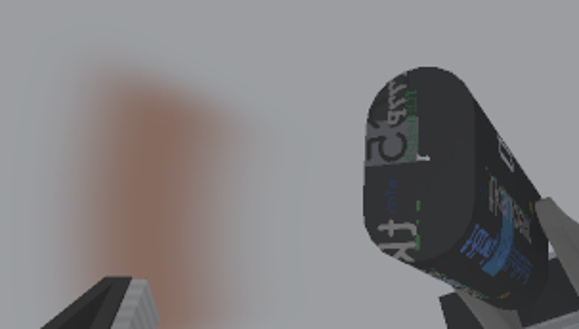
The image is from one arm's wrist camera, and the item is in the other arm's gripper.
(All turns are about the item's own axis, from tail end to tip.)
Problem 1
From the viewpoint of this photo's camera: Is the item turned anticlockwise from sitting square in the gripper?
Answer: no

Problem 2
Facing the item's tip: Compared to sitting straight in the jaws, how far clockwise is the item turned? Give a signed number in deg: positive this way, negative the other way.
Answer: +17.1

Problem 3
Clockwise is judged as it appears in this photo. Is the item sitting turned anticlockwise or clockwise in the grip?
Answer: clockwise
